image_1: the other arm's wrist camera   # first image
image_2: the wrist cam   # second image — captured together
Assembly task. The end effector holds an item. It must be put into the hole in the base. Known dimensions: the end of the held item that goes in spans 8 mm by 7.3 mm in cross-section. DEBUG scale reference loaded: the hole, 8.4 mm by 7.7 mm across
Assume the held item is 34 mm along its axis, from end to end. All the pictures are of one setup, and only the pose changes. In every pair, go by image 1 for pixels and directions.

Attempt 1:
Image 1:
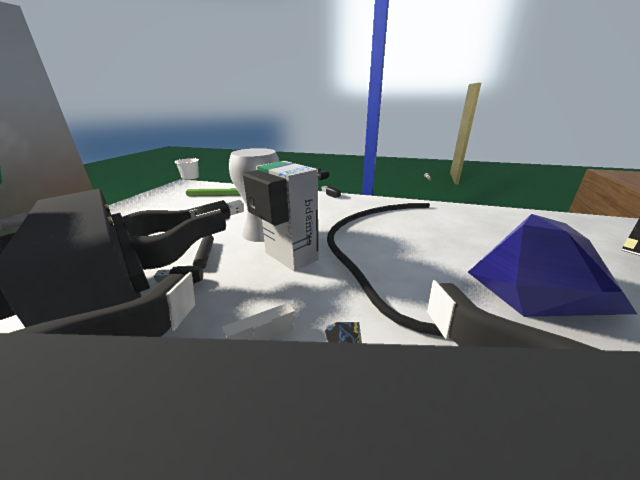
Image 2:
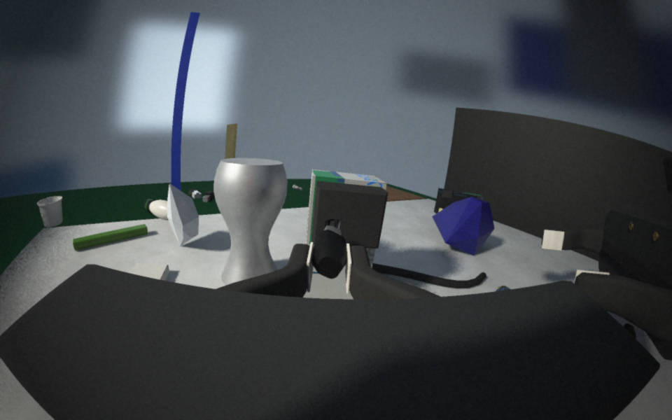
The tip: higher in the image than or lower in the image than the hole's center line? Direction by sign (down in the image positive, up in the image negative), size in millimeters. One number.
0
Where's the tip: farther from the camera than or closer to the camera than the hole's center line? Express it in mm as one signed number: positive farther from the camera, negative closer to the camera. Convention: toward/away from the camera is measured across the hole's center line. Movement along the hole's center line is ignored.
1
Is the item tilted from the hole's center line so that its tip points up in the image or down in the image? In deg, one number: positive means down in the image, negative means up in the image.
0
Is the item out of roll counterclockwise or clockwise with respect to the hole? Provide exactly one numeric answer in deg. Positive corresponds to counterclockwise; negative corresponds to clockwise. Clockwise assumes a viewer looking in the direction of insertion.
-23
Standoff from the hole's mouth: 8 mm

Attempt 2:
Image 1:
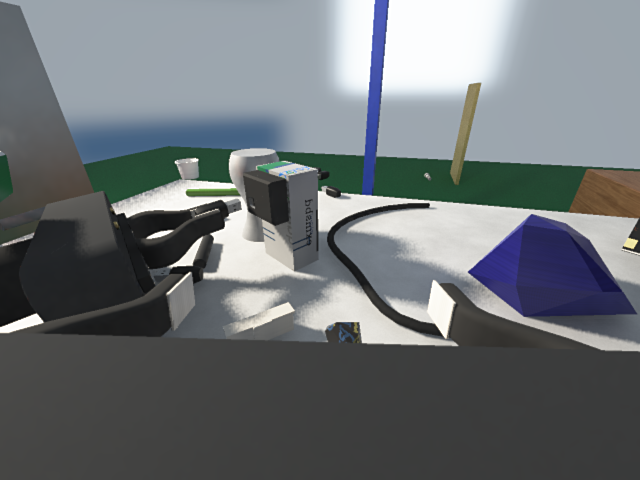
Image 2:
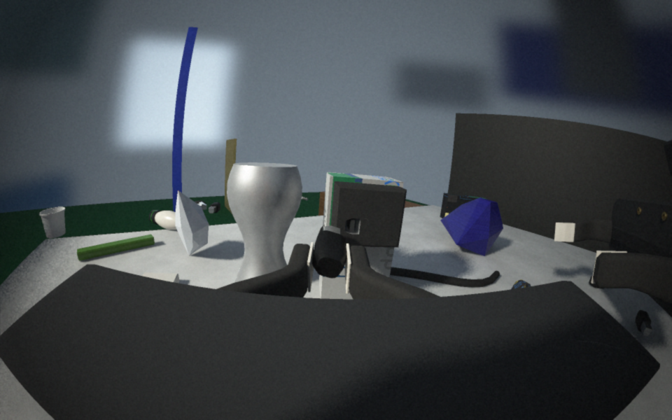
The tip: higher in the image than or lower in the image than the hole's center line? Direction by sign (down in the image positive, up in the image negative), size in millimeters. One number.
-2
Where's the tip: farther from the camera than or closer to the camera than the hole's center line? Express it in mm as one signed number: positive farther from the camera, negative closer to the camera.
12
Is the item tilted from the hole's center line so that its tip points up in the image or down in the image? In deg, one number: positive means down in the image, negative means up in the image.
-3
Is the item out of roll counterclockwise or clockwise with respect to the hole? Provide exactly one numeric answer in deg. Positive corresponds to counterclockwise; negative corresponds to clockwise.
-14
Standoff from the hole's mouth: 5 mm

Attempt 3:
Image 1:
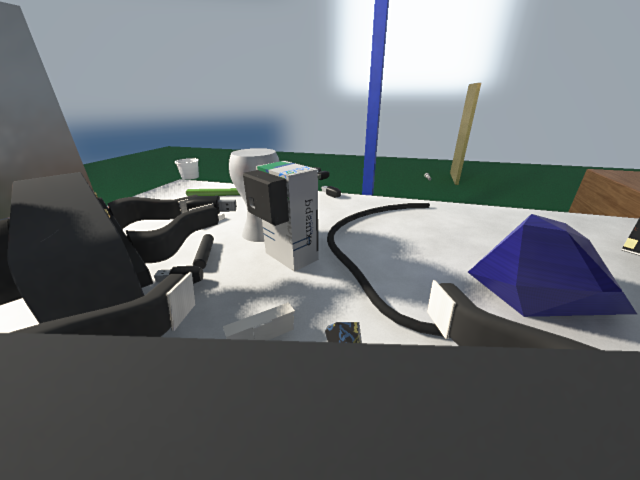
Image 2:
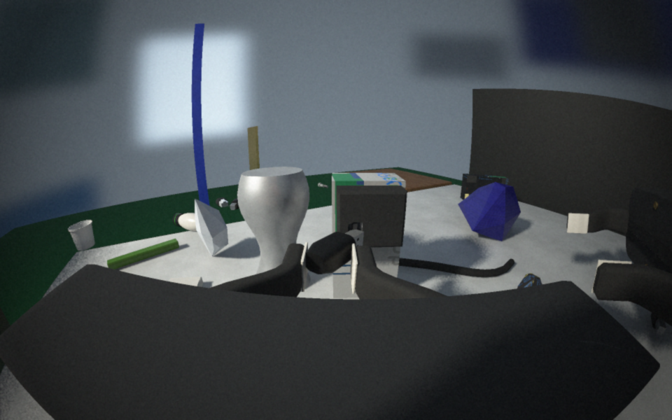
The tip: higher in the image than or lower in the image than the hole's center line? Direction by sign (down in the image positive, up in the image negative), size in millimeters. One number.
-1
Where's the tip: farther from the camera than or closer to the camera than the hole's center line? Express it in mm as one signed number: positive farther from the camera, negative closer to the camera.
0
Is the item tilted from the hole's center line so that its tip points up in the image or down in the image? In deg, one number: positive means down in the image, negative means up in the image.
14
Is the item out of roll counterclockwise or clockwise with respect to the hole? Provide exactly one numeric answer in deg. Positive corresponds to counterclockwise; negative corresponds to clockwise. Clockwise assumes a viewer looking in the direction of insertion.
-3
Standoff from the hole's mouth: 13 mm

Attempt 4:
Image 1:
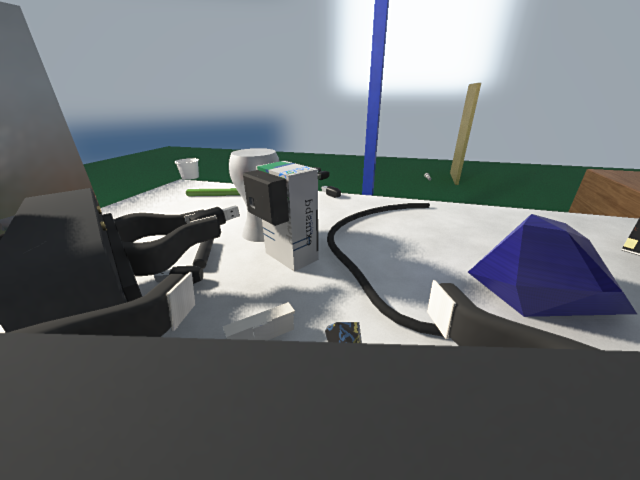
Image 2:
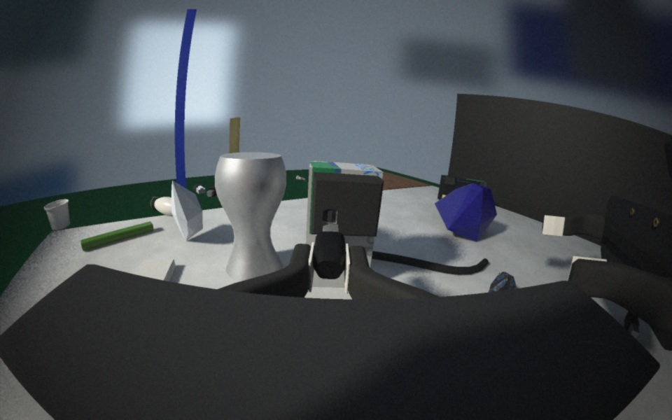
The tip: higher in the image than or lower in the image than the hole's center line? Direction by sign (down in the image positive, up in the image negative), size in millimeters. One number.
3
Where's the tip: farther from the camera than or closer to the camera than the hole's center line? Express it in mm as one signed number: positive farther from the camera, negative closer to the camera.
1
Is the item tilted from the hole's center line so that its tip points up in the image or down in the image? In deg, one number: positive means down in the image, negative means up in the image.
-1
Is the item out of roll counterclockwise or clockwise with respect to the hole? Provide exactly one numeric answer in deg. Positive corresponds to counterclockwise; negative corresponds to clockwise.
2
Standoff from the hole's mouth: 13 mm

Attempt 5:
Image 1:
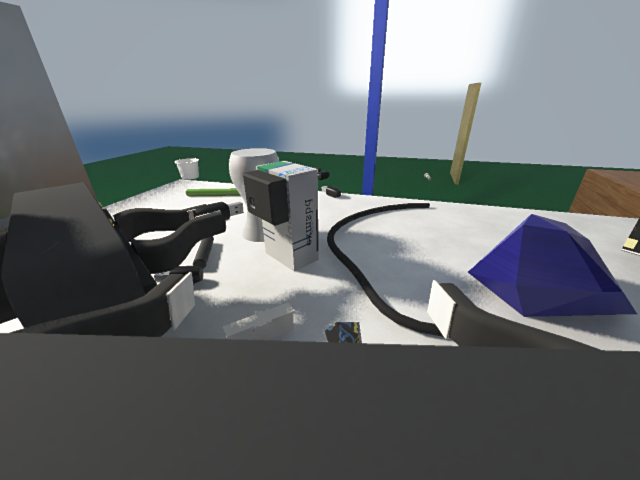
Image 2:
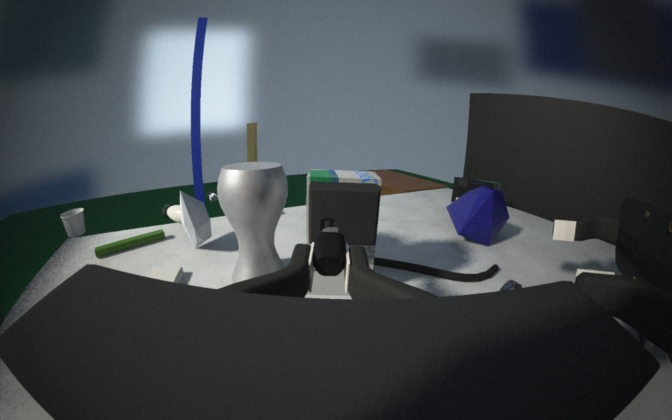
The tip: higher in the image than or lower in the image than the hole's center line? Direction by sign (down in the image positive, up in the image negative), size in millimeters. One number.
1
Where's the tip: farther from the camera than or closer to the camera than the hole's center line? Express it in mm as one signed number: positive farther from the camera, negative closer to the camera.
-2
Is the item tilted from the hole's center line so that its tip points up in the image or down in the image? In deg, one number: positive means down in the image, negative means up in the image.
2
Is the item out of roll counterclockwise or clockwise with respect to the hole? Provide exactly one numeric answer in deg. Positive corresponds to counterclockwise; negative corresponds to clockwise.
0
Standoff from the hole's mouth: 10 mm

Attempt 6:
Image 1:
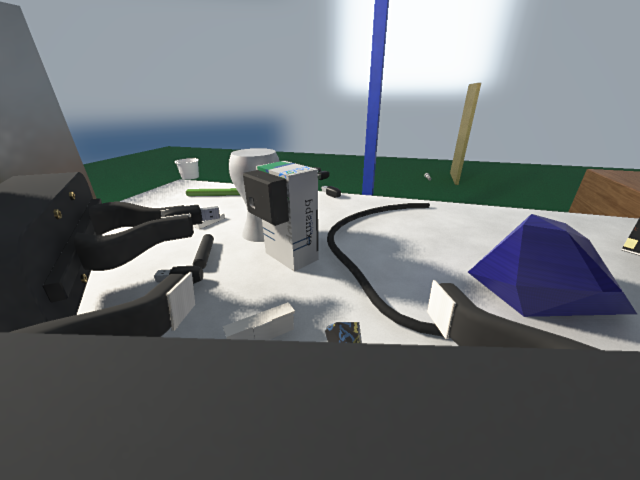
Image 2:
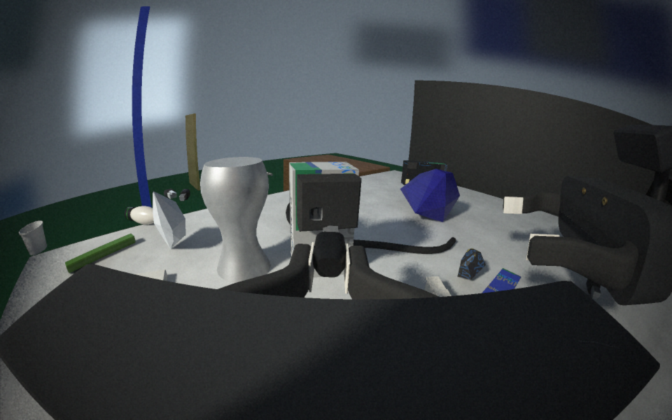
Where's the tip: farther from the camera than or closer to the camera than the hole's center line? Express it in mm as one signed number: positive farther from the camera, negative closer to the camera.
-2
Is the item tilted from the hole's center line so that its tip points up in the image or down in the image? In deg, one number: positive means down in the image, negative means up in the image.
8
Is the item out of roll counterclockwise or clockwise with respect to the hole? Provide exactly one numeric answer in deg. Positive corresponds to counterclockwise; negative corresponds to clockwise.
0
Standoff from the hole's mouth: 28 mm
